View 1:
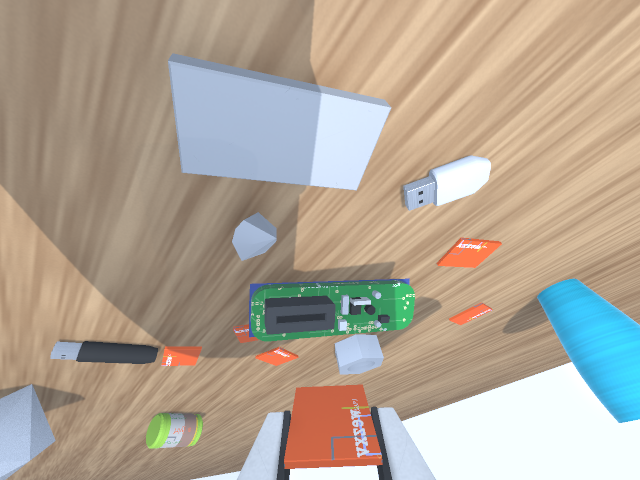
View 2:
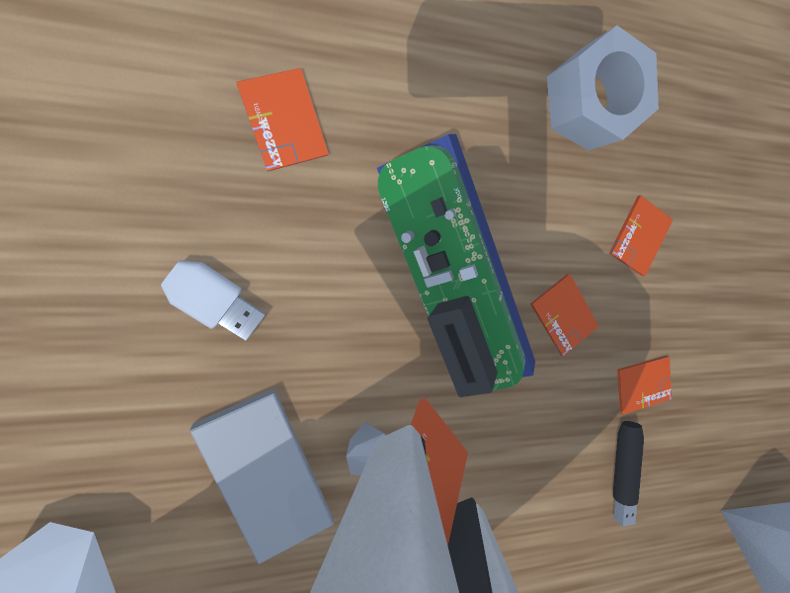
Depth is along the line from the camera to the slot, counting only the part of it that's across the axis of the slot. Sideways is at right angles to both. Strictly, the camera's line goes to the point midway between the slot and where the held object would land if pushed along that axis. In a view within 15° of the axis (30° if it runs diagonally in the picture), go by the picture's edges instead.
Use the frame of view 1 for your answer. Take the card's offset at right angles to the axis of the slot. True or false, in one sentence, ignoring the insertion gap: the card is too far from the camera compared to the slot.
True, it is too far from the camera.
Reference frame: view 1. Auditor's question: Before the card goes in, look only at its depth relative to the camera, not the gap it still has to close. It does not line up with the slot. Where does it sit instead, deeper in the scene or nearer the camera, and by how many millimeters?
Deeper in the scene, 6.8 mm
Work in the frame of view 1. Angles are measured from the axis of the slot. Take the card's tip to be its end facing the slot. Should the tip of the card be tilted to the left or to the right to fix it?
The tip should be tilted to the left.
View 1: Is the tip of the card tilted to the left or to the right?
The tip is tilted to the right.
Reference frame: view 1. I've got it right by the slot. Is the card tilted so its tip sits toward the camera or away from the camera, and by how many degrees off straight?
Tip away from the camera, 12°
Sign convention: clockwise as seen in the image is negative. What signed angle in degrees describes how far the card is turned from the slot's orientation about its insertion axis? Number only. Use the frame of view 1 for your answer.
5
